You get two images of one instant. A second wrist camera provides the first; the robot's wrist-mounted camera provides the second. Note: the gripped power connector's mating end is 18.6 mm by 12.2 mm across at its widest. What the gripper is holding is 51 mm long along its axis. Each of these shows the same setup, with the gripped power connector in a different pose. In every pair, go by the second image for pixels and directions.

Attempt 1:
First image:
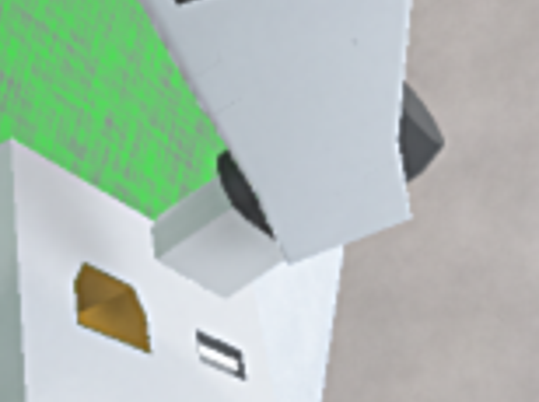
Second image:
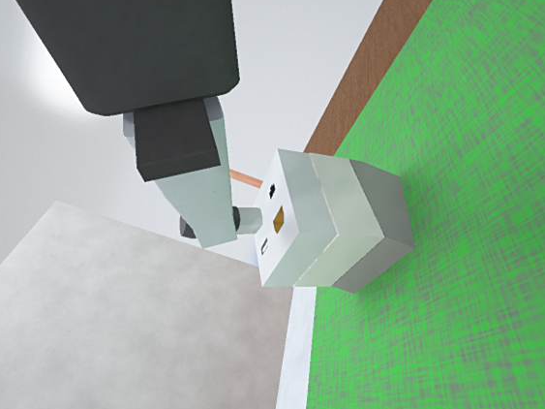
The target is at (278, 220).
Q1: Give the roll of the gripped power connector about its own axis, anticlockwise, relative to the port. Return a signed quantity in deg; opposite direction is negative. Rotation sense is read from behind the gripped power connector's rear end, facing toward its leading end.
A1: -7

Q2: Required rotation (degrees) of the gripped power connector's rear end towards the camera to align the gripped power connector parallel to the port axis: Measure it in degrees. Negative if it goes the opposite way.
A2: -8
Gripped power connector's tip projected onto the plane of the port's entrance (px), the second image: (279, 223)

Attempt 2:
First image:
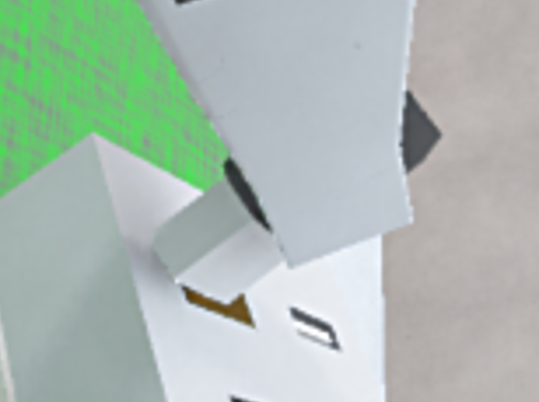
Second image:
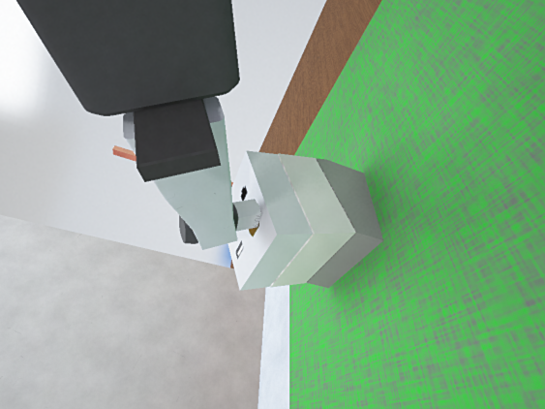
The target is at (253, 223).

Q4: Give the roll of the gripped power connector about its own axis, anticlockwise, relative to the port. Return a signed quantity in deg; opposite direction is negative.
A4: 7
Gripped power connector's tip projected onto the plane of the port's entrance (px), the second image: (258, 214)

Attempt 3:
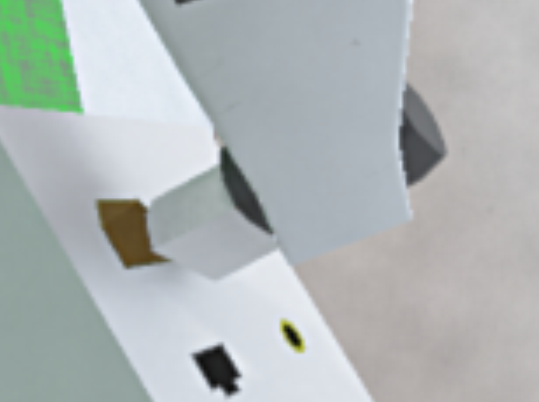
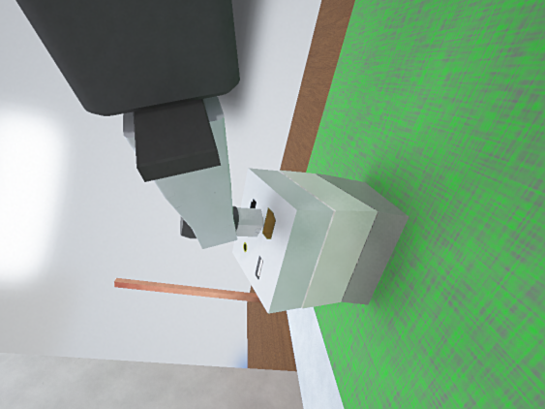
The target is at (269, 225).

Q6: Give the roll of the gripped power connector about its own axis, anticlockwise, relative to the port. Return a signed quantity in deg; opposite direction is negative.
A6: -25

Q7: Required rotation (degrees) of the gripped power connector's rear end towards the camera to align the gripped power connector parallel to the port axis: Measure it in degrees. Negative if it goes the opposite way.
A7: 6
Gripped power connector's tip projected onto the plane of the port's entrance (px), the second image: (265, 224)

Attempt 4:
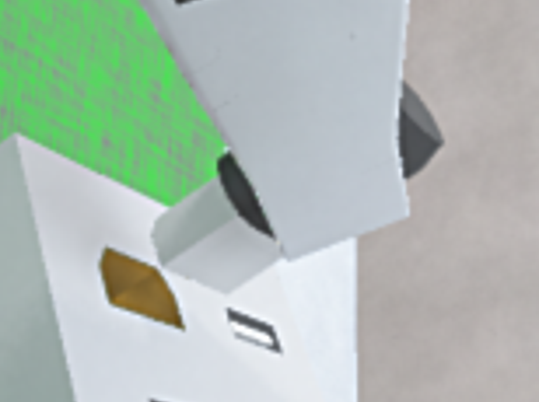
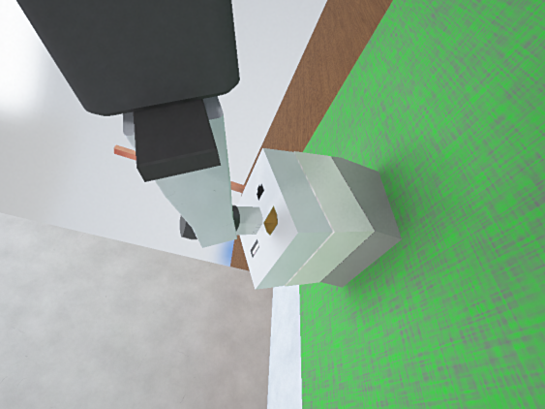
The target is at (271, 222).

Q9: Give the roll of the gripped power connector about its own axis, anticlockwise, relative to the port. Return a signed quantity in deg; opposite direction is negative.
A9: 0

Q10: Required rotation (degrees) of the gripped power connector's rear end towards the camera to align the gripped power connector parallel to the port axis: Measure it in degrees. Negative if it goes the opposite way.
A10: 0
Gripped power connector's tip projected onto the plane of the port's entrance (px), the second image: (271, 222)
